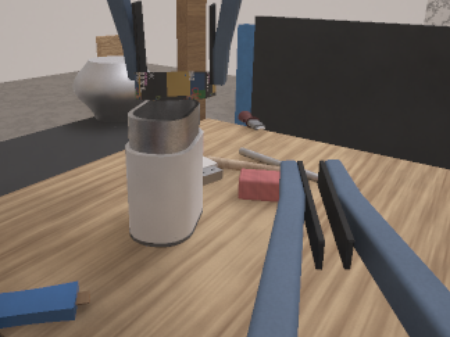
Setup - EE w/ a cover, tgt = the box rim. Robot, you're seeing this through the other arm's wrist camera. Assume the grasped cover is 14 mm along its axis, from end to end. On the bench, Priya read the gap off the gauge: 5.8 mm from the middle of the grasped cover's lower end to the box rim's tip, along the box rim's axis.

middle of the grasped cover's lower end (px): (178, 97)
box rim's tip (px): (165, 107)
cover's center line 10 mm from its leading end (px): (177, 78)
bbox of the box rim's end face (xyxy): [127, 96, 199, 121]
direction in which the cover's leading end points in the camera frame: [0.01, 0.99, 0.14]
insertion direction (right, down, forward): [-0.03, 0.95, 0.31]
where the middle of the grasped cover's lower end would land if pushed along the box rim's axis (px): (178, 107)
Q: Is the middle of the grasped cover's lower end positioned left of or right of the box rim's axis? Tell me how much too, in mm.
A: 7.1 mm right
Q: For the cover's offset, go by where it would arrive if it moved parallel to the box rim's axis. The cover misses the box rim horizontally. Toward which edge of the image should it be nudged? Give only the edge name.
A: left
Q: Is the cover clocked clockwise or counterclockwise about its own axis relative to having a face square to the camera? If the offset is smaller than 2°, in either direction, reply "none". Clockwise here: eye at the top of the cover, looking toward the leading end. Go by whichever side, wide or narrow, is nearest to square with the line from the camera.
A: clockwise
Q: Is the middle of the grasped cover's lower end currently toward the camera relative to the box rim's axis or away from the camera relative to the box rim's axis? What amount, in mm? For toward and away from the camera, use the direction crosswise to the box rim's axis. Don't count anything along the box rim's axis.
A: Can't tell exactly from this view: somewhere between 1.0 mm toward and 12.0 mm away. I'd look again from closer, or from another side.
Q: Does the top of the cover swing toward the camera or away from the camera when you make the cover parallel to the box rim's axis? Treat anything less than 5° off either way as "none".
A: toward
